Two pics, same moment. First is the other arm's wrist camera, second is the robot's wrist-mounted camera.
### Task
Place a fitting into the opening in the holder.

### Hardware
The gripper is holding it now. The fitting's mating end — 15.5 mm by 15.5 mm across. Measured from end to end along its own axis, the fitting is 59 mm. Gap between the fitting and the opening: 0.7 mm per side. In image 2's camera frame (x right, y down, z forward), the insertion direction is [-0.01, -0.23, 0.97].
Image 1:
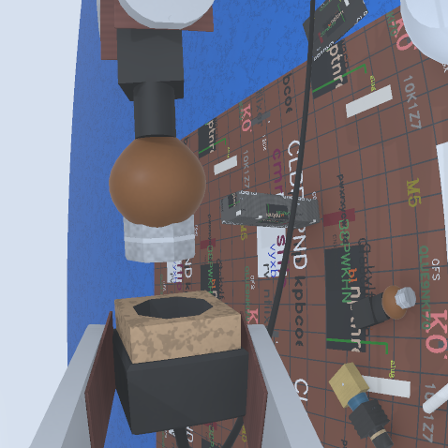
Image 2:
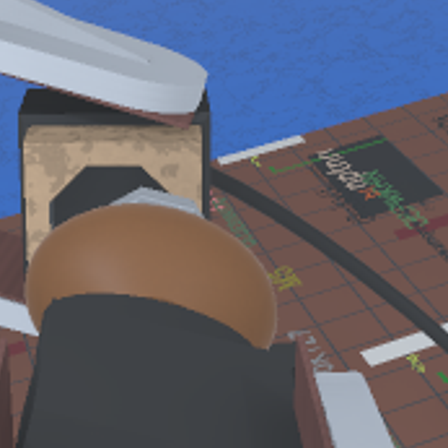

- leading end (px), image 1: (160, 256)
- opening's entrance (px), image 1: (172, 306)
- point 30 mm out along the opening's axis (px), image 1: (166, 170)
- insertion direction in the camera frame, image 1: [0.04, 0.99, 0.09]
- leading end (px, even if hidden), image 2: (151, 248)
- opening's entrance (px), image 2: (114, 227)
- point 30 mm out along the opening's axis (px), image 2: (107, 321)
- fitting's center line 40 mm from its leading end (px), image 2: (152, 400)
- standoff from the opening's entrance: 1.07 cm
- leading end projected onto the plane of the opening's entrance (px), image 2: (150, 219)
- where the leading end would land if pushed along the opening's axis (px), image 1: (163, 302)
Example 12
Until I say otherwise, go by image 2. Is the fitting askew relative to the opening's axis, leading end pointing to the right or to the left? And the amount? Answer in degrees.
0°
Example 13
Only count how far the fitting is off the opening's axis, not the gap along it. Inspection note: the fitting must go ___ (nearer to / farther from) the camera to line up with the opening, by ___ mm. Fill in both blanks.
Farther from, 1.3 mm
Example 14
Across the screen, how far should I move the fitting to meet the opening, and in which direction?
4.8 mm to the left
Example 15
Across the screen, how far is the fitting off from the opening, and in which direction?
4.8 mm to the right
